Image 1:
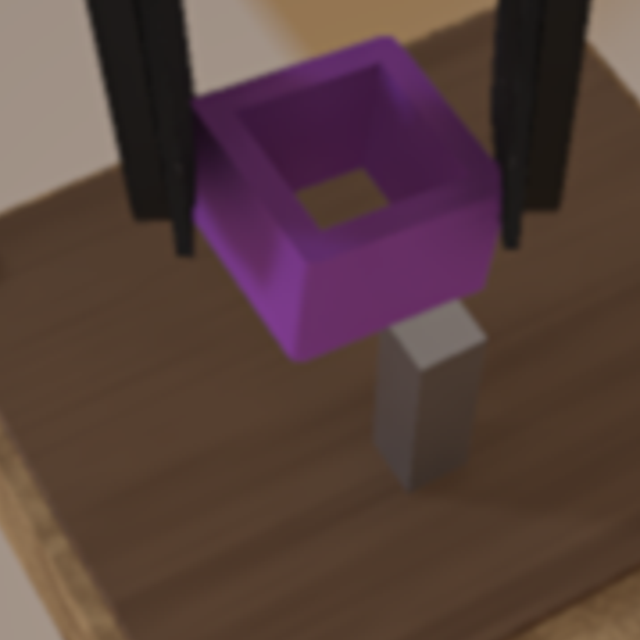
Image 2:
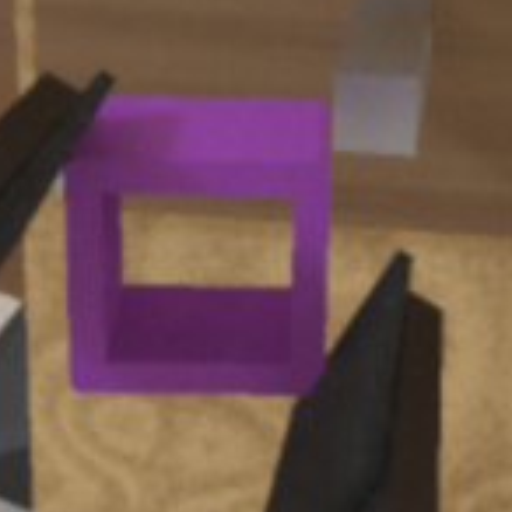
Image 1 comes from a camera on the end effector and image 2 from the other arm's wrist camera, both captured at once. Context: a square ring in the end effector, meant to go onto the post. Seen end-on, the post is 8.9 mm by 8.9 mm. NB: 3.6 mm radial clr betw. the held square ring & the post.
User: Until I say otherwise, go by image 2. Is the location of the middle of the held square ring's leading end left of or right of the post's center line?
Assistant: left
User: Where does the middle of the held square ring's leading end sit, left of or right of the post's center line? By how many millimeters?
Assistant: 13.1 mm left
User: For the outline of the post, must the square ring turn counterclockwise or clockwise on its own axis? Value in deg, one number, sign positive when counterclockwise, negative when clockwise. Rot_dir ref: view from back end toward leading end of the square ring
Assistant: 0
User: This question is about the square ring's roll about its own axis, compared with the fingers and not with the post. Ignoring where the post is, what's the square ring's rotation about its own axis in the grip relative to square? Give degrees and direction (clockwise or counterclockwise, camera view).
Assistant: 30° counterclockwise
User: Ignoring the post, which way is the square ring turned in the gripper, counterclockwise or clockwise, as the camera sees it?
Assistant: It's turned counterclockwise in the gripper.
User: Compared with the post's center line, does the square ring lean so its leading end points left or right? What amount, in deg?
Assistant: 6° left
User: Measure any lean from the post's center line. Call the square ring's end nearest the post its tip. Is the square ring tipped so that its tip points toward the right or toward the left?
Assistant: Its tip points toward the left.
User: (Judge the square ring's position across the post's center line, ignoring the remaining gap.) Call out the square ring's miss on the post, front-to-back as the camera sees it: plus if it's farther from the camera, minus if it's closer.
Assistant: +3.9 mm
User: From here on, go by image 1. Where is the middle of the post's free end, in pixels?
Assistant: (433, 326)
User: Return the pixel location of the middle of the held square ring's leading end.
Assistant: (335, 247)
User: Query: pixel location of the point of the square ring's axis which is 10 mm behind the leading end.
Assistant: (346, 177)
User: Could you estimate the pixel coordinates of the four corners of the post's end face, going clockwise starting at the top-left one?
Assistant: (380, 314), (445, 283), (486, 338), (420, 370)
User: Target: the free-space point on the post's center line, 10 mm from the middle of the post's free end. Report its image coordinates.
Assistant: (439, 273)
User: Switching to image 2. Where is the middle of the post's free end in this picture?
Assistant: (375, 114)
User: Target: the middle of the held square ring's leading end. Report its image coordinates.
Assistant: (208, 208)
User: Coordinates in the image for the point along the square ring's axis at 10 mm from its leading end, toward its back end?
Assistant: (200, 256)
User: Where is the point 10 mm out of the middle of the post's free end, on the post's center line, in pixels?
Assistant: (366, 152)
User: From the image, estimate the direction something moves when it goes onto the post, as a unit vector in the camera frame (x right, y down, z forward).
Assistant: [0.08, -0.34, 0.94]
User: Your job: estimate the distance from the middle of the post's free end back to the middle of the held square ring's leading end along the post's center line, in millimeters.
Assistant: 23.9
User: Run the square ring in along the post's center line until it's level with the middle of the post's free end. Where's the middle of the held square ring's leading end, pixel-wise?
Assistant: (246, 110)
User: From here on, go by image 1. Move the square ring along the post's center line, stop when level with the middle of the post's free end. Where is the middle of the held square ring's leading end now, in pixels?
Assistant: (332, 378)
